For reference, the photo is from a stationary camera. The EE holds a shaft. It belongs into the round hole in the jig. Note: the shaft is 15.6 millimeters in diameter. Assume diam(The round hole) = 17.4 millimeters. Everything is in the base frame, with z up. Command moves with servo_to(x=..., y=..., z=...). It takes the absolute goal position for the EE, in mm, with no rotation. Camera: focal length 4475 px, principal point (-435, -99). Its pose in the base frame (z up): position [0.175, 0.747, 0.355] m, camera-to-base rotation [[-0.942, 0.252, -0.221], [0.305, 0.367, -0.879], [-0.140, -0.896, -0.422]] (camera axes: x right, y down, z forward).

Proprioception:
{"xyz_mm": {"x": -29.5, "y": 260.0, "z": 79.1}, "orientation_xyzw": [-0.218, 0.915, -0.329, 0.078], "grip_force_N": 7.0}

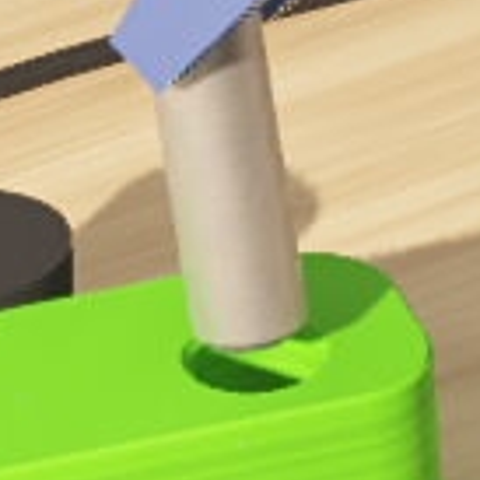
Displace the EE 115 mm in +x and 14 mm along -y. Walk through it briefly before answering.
Now at {"x": -29.5, "y": 260.0, "z": 79.1}
Move by {"x": 115.0, "y": -14.0, "z": 0.0}
x: -29.5 + 115.0 = 85.5
y: 260.0 - 14.0 = 246.0
z: 79.1 + 0.0 = 79.1
So: servo_to(x=85.5, y=246.0, z=79.1)

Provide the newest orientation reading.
[-0.218, 0.915, -0.329, 0.078]
